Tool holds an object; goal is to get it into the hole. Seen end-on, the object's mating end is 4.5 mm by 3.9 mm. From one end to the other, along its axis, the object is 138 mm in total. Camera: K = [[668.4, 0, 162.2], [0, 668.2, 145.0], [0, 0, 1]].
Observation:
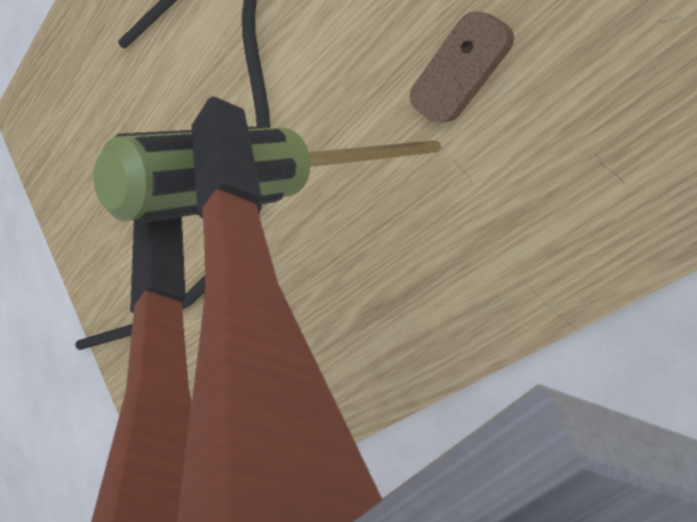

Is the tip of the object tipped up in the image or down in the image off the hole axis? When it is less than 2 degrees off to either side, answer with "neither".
neither
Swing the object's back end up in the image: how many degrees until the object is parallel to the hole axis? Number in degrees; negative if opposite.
1.4
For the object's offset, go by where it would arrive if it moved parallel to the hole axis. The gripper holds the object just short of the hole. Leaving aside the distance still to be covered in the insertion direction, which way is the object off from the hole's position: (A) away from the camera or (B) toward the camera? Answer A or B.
A
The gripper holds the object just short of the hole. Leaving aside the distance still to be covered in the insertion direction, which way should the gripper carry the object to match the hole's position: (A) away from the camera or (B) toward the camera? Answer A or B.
B
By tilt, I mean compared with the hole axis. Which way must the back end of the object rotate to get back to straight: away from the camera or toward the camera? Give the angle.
Toward the camera, 3.5°
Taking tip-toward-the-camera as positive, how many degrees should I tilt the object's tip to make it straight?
-3.5 degrees
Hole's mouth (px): (466, 47)
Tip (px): (436, 146)
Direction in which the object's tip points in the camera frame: [0.78, -0.05, 0.62]
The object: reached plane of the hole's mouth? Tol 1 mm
No
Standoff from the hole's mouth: 5.2 mm
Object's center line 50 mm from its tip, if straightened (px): (358, 152)
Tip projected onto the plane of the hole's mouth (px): (443, 145)
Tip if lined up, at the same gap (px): (460, 46)
